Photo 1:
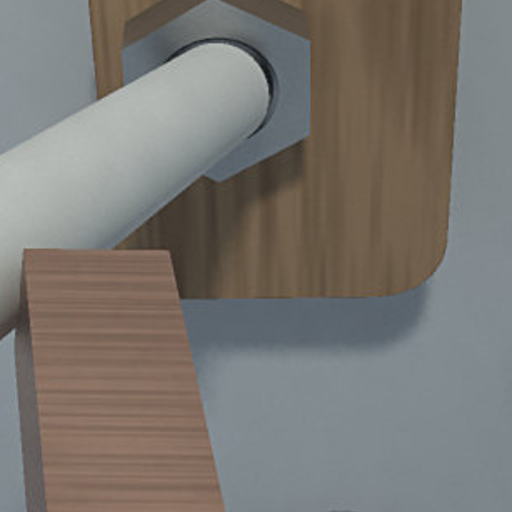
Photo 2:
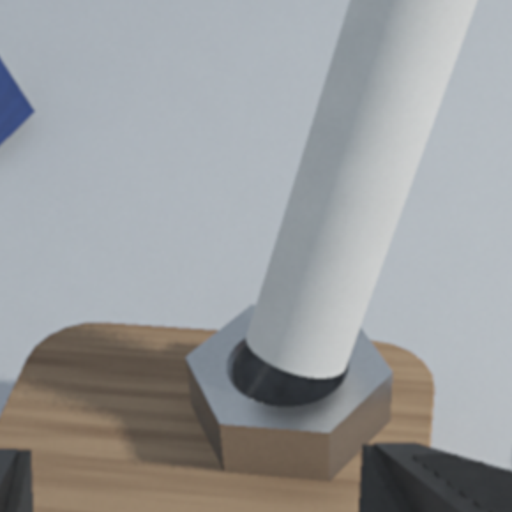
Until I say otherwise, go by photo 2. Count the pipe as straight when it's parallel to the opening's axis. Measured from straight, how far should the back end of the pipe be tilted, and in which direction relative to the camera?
14°, toward the camera
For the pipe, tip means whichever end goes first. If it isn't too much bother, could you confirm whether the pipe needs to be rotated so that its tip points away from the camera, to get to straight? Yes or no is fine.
Yes
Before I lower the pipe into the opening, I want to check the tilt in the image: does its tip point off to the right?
No
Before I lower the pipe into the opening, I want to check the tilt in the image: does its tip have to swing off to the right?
Yes
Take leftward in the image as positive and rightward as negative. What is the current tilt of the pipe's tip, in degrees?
18°
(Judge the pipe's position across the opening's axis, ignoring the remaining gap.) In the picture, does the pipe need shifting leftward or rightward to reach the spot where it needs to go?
It needs shifting leftward.
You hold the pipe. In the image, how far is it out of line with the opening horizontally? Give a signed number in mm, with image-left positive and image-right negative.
-1 mm
